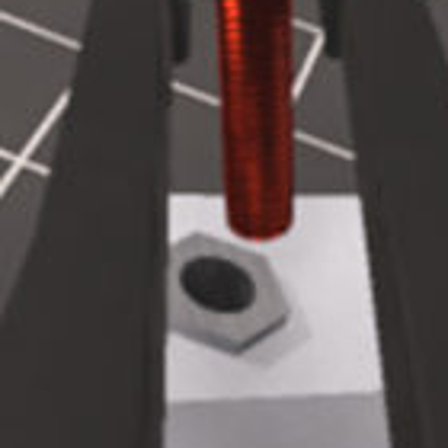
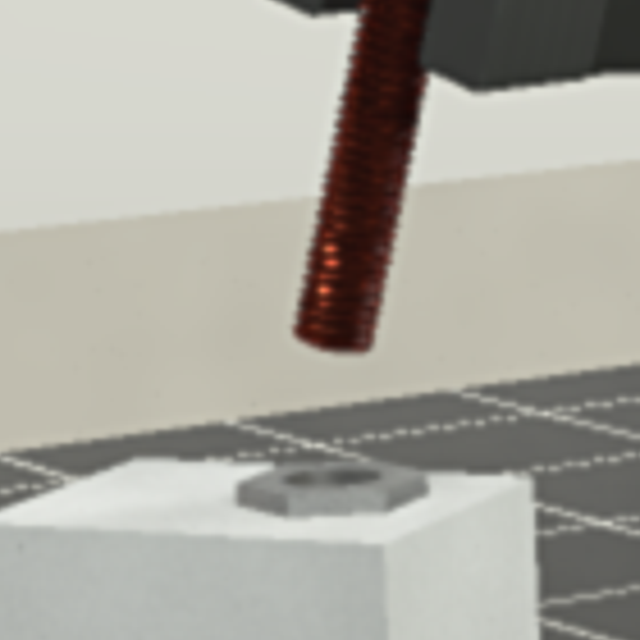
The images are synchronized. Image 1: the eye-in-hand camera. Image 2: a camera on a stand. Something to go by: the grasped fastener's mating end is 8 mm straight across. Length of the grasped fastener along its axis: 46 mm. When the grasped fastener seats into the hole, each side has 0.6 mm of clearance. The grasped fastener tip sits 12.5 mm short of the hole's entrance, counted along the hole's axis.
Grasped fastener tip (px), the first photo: [259, 219]
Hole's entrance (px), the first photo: [217, 284]
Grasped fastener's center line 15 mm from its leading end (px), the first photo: [256, 112]
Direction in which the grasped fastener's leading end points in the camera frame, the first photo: [0.04, 0.86, 0.51]
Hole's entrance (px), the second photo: [331, 477]
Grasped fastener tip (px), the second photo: [332, 340]
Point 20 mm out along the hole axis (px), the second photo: [322, 266]
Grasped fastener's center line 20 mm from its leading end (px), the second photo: [373, 140]
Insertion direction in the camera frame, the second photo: [0.02, 0.98, 0.18]
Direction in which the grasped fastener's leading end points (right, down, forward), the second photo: [-0.24, 0.92, 0.31]
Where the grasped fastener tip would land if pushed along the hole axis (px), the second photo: [338, 472]
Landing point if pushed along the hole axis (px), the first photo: [230, 301]
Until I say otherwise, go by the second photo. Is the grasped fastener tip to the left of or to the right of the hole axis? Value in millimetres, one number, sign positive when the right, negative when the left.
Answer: 1
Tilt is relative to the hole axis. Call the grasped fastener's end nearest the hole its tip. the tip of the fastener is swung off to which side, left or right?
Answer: left
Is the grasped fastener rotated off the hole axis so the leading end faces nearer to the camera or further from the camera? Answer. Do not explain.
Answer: Further
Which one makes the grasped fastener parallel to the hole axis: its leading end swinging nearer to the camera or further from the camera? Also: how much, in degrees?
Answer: Nearer, 11°
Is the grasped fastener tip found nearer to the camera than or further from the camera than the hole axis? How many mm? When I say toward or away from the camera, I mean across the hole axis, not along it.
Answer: Further, 3 mm
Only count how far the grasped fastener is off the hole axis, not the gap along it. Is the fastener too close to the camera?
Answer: No.
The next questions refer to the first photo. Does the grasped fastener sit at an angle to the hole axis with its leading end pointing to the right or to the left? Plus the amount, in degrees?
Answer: Right, 16°
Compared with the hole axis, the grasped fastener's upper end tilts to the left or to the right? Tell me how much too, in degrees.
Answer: Left, 16°
